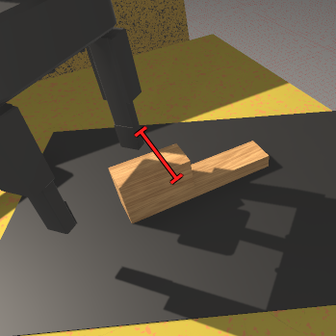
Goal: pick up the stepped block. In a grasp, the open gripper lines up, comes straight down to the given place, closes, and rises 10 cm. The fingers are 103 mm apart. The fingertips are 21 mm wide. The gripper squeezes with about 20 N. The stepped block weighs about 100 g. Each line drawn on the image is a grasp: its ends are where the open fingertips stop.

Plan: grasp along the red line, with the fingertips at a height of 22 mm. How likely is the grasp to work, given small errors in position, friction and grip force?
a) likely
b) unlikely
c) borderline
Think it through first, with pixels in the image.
Open fingertips: (140, 131) and (176, 178)
Way in: a finger hits the stepped block at (162, 162).
Answer: b
